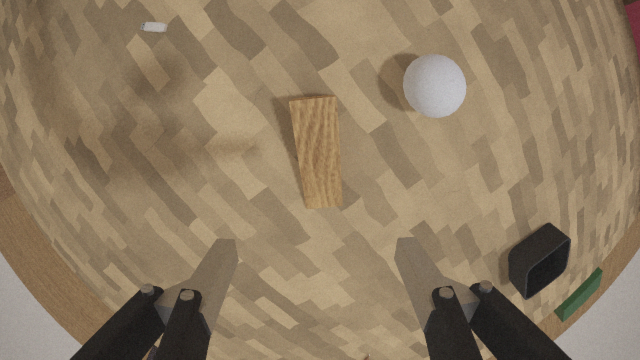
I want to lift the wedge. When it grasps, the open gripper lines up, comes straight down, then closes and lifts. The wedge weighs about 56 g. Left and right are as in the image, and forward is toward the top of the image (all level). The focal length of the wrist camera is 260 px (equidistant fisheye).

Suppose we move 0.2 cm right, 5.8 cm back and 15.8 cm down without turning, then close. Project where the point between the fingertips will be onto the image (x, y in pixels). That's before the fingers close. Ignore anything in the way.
(317, 205)

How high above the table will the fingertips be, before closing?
0.9 cm

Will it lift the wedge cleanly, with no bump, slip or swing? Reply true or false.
false
